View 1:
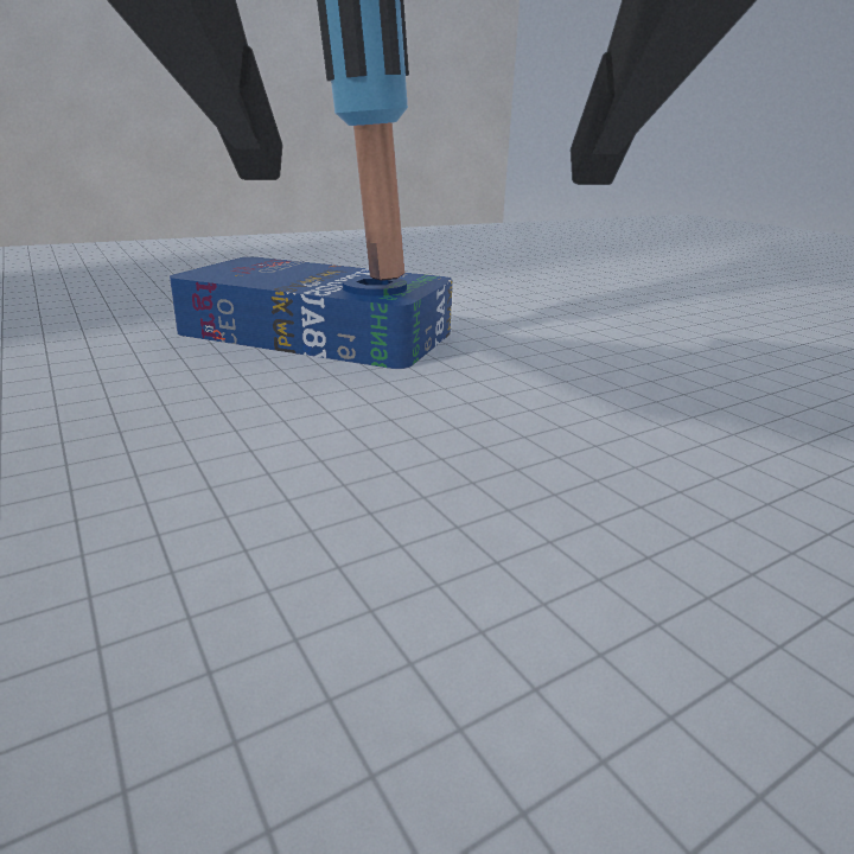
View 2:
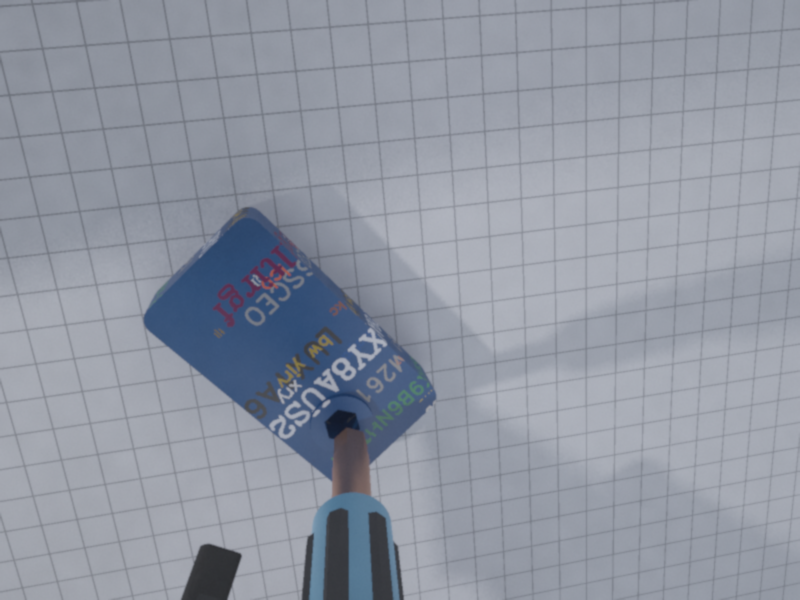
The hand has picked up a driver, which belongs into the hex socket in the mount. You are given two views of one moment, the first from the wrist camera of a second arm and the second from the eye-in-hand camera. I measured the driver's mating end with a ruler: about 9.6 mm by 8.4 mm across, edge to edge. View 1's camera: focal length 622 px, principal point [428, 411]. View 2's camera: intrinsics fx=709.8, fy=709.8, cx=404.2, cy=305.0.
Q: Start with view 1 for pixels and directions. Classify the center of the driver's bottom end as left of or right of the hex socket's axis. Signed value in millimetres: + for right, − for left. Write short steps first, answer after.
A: Tip at [387, 276], hex socket at [374, 281]
Gap along the axis ≈ 2.1 mm
Pushed straight in, it lands at [387, 284]
Its miss has a component of 12.9 px right
Scale that way ≈ 3.63 px/mm
Offset = 12.9 / 3.63 = 3.6 mm
So: 3.6

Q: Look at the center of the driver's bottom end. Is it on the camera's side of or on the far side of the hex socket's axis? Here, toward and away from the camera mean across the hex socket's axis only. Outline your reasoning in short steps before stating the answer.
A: View 1: tip at [387, 276], hex socket at [374, 281]
View 2: tip at [350, 441], hex socket at [342, 425]
Let g be the gap along the axis, d the offset away from view 1's camera, and s the offset to the right in view 1
s ≈ 3.5 mm
In view 1 it looks 1.4 mm out along the axis: 0.98 g + 0.21 d = 1.4
In view 2 it looks 4.9 mm out along the axis: 0.46 g - 0.75 d + 0.48 s = 4.9
Solving: g = 2.1 mm, d = -3.0 mm
So: camera's side

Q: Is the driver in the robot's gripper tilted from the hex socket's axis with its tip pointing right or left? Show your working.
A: Tip at [387, 276]
50 mm back along its center line: [367, 68]
If it were straight, that would be at [388, 68]
The difference has a component of 21.2 px left
At about 4.19 px/mm, that's 21.2 / 4.19 = 5.1 mm
Its rear end leans asin(5.1 / 50) = 6° that way, so its tip points right
So: right

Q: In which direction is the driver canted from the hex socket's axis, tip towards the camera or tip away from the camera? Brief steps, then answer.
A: If it were straight, the driver would be seen about 78° from end-on
It's seen about 77° from end-on
Its rear end leans 78 - 77 = 1° towards the camera, so its tip points away from the camera
So: away
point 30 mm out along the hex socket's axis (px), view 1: [374, 166]
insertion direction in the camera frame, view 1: [-0.03, 0.92, 0.40]
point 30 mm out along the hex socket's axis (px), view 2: [354, 482]
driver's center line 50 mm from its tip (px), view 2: [352, 552]
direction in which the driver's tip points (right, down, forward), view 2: [-0.08, -0.29, 0.95]
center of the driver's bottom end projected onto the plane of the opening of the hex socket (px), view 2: [350, 438]

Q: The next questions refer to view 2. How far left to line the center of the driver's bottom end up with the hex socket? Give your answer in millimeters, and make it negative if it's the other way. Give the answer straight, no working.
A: 1.3

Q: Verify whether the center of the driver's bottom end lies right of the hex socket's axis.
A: yes
